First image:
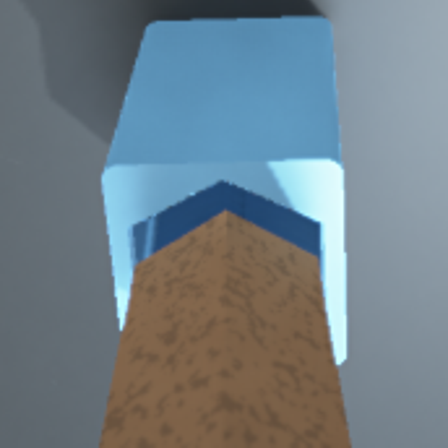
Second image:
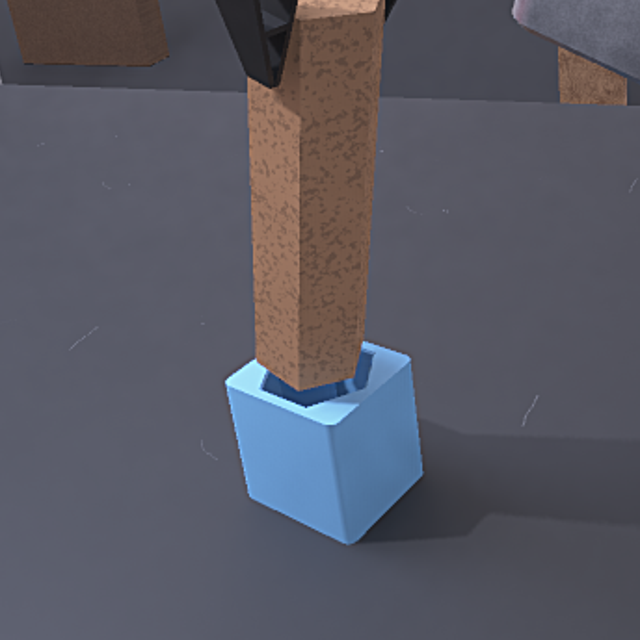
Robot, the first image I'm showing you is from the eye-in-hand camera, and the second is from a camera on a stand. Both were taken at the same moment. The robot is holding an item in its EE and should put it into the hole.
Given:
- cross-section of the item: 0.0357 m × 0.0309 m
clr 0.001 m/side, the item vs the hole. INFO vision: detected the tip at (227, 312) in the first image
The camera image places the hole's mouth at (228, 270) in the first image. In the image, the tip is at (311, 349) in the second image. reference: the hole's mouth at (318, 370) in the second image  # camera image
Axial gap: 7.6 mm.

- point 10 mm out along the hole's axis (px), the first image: (224, 318)
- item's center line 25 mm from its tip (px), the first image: (226, 418)
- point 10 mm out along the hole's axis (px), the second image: (313, 344)
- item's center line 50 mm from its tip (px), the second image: (313, 226)
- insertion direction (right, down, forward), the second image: [0.11, 0.90, 0.42]
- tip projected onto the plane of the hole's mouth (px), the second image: (314, 369)
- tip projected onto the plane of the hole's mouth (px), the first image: (230, 276)

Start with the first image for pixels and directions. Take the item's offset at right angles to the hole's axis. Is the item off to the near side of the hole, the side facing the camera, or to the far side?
far

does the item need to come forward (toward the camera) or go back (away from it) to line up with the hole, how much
forward, 1.3 mm

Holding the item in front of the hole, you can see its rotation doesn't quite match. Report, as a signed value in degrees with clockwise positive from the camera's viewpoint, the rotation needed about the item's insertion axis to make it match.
-2 degrees

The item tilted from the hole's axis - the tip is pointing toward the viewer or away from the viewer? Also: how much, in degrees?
away, 16°

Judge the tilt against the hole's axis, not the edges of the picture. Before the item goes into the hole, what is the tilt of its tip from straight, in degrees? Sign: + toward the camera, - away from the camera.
-16°

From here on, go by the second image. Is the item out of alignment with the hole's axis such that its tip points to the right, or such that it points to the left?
left
